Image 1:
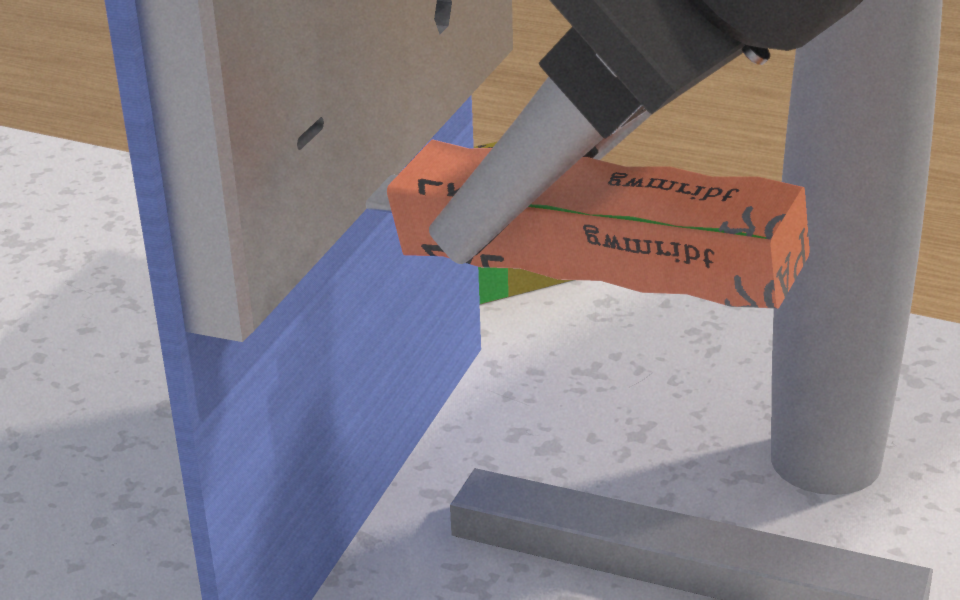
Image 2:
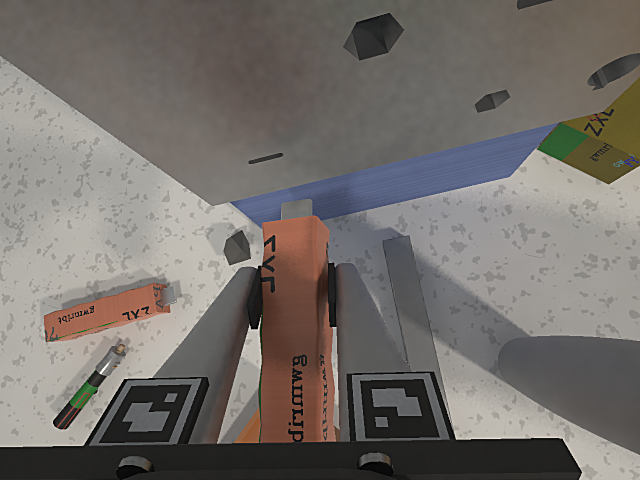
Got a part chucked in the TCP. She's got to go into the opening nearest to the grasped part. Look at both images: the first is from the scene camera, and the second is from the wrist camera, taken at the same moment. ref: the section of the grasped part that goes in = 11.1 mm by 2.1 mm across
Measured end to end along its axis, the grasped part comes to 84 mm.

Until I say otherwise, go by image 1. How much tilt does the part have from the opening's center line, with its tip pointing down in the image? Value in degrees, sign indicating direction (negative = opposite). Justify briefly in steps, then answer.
Tip at [379, 191]
50 mm back along its center line: [609, 223]
If it were straight, that would be at [625, 226]
The difference has a component of 2.4 px up in the image
At about 5.46 px/mm, that's 2.4 / 5.46 = 0.4 mm
Its tail end leans asin(0.4 / 50) = 0° that way
Answer: 0
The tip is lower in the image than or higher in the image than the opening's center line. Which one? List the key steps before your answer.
Tip at [379, 191], opening at [310, 133]
Gap along the axis ≈ 11.2 mm
Pushed straight in, it lands at [327, 184]
Its miss has a component of 48.3 px down in the image
Scale that way ≈ 5.14 px/mm
Offset = 48.3 / 5.14 = 9.4 mm
Answer: Lower
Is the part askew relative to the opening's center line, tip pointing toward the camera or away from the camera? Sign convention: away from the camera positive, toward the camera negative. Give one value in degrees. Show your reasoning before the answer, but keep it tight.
If it were straight, the part would be seen about 67° from end-on
It's seen about 57° from end-on
Its tail end leans 67 - 57 = 10° toward the camera, so its tip points away from the camera
Answer: +10
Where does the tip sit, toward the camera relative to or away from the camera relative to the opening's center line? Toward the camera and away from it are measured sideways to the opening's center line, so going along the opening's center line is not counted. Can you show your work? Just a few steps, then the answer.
Image 1: tip at [379, 191], opening at [310, 133]
Image 2: tip at [296, 201], opening at [265, 158]
Let g be the gap along the axis, d the offset away from image 1's camera, and s the offset downward in image 1
s ≈ 9.4 mm
In image 1 it looks 14.7 mm out along the axis: 0.9 g + 0.43 d - 0.01 s = 14.7
In image 2 it looks 7.8 mm across the axis (right is positive): 0.96 d - 0.28 s = 7.8
Solving: g = 11.2 mm, d = 10.9 mm
Answer: Away
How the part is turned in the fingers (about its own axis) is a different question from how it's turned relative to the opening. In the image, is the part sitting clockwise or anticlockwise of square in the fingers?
anticlockwise
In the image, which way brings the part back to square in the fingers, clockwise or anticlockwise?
clockwise
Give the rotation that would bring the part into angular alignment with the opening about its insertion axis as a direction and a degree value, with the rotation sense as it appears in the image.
clockwise 8 deg
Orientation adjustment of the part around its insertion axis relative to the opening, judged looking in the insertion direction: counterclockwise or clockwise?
clockwise
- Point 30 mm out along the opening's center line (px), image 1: [456, 152]
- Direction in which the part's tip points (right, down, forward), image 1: [-0.86, -0.15, 0.48]
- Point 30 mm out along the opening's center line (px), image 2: [281, 251]
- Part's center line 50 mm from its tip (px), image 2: [297, 357]
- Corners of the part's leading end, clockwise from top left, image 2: [281, 202], [310, 198], [312, 200], [283, 205]
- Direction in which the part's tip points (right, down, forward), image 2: [-0.02, -0.95, 0.31]
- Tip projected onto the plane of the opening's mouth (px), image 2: [290, 171]
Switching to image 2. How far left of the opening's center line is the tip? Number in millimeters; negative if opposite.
-7.4
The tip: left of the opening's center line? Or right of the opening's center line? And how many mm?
Right, 7.4 mm
